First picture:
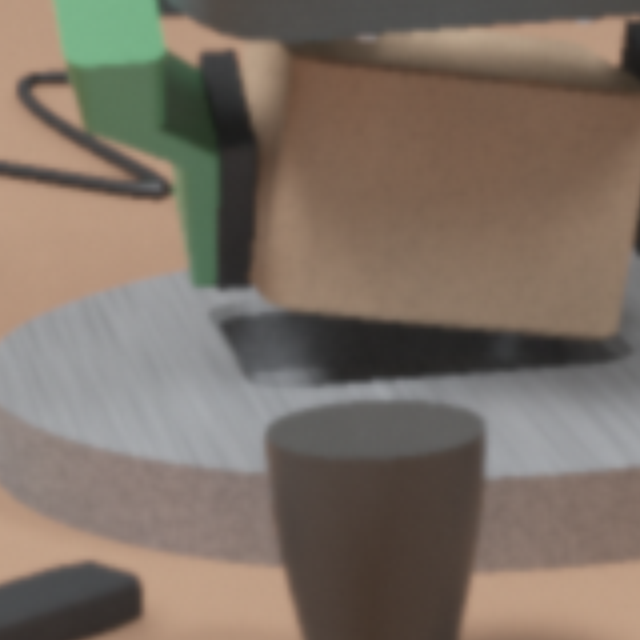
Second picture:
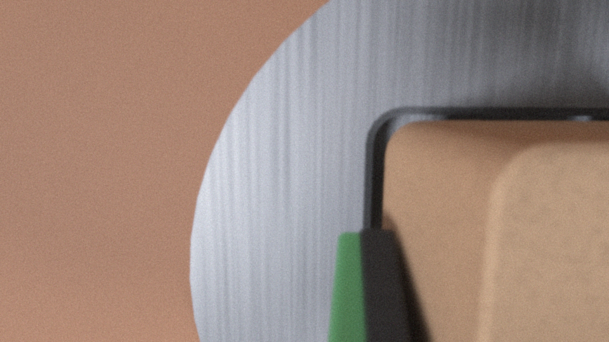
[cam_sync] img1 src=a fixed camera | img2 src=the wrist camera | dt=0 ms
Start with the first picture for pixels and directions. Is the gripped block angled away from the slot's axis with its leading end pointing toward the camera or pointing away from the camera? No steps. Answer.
toward
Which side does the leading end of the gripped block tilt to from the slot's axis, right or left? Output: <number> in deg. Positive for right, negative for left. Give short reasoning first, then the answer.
Leading end at (411, 287)
30 mm back along its center line: (438, 108)
If it were straight, that would be at (407, 108)
The difference has a component of 31.3 px right
At about 6.05 px/mm, that's 31.3 / 6.05 = 5.2 mm
Its tail end leans asin(5.2 / 30) = 10° that way, so its leading end points left
=> -10
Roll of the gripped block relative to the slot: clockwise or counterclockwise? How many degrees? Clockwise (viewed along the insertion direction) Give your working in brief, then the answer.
Across its leading end, its midline runs from (243, 270) to (576, 303)
Matched to the slot, that would run from (243, 270) to (576, 303)
So it's rolled about 0°
=> 0°
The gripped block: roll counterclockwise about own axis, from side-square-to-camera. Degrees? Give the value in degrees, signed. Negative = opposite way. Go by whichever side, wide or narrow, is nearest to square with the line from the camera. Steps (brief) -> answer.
Across its leading end, its midline runs from (243, 270) to (576, 303)
Square to the camera, that would run from (242, 263) to (581, 311)
So it's rolled about 12° counterclockwise
=> 12
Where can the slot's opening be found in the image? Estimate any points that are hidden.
(413, 330)
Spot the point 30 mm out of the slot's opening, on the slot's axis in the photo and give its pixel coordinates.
(409, 154)
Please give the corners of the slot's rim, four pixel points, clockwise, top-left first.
(213, 305), (547, 278), (631, 358), (263, 388)
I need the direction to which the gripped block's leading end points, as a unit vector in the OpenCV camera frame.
[-0.12, 0.92, 0.36]
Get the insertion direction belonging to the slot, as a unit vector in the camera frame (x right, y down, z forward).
[0.05, 0.92, 0.39]
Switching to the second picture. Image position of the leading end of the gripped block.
(513, 258)
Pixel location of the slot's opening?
(500, 245)
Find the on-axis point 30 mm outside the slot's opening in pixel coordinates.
(570, 309)
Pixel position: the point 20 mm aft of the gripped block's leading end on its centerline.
(582, 302)
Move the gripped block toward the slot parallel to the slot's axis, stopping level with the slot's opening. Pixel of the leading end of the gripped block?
(499, 246)
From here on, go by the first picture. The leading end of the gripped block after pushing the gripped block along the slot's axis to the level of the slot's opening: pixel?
(412, 331)
